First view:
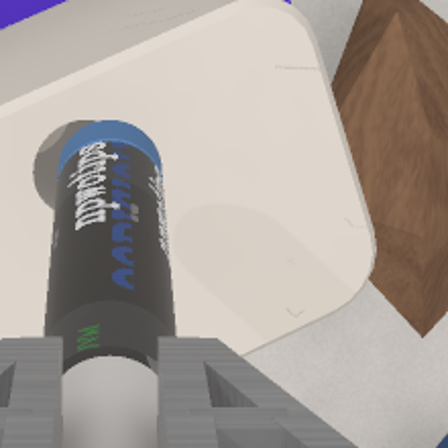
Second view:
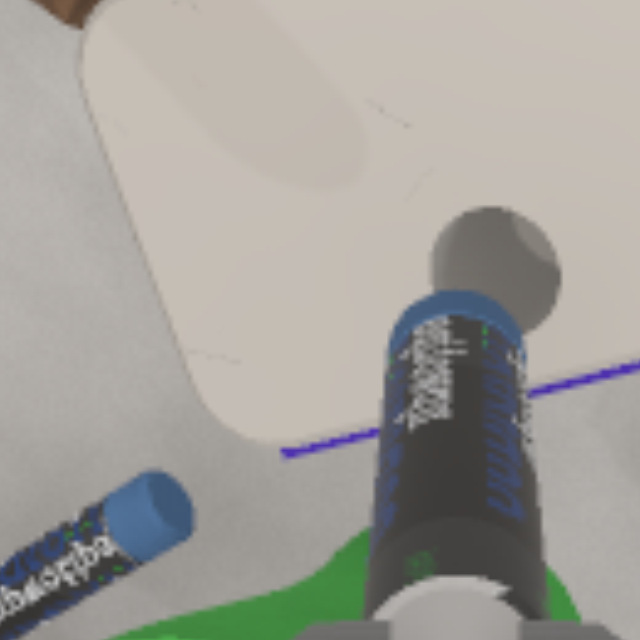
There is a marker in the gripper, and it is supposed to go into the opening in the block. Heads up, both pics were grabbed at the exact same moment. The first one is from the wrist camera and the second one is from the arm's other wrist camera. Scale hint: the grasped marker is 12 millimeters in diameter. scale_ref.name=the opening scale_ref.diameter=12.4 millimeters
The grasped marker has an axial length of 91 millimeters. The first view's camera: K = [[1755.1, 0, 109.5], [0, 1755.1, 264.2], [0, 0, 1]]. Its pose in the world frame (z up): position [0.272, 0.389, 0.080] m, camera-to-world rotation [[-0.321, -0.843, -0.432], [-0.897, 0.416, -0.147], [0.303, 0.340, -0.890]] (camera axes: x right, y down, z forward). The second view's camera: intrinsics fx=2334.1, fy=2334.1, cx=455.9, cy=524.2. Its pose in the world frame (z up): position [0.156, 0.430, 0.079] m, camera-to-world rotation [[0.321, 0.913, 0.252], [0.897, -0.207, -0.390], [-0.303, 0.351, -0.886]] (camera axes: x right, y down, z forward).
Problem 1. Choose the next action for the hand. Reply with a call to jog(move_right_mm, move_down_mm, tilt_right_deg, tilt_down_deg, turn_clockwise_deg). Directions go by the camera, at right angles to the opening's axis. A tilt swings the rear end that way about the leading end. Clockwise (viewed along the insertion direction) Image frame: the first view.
jog(0.2, 3.9, 18, 0, 0)
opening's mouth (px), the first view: (81, 168)
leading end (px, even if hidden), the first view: (109, 167)
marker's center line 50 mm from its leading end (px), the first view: (109, 340)
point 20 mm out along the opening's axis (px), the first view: (132, 220)
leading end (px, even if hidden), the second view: (456, 352)
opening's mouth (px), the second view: (494, 274)
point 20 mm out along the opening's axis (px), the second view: (425, 335)
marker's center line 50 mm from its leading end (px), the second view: (456, 573)
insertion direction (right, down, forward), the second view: [0.30, -0.35, 0.89]
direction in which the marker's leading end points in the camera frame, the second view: [0.00, -0.36, 0.93]
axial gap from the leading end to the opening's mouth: 12.0 mm
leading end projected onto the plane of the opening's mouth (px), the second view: (496, 315)
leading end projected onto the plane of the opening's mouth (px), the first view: (80, 138)
